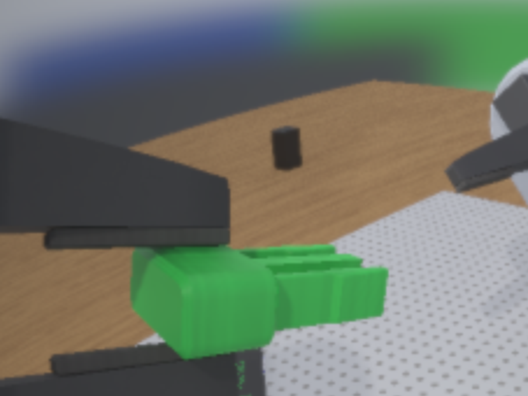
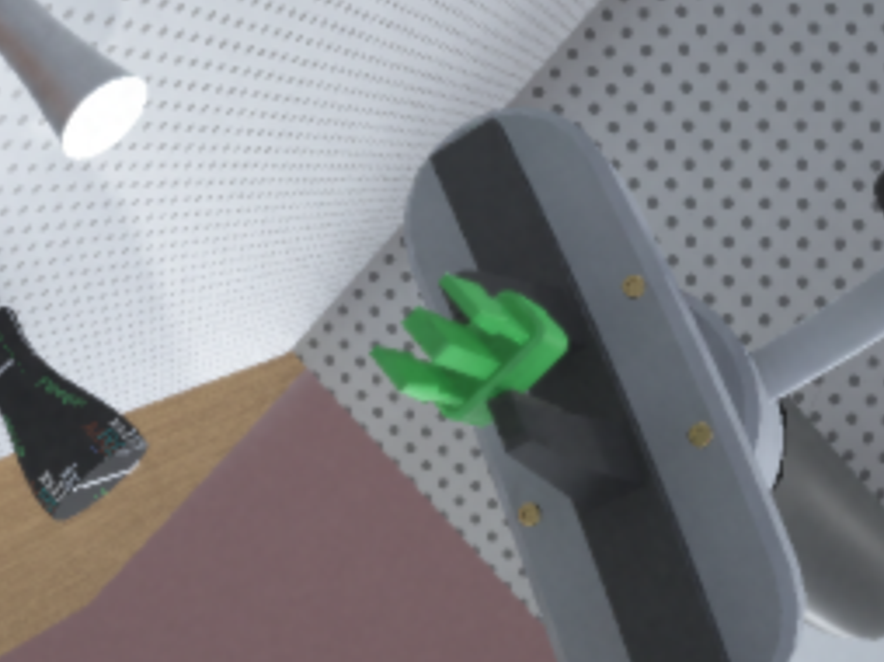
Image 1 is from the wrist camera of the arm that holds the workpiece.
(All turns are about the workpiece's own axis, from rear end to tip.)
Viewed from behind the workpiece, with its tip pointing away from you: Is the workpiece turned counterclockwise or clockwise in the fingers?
Clockwise
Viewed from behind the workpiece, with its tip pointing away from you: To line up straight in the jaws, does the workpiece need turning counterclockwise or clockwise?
Counterclockwise
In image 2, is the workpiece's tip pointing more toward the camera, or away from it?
Toward
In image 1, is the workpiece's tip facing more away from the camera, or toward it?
Away
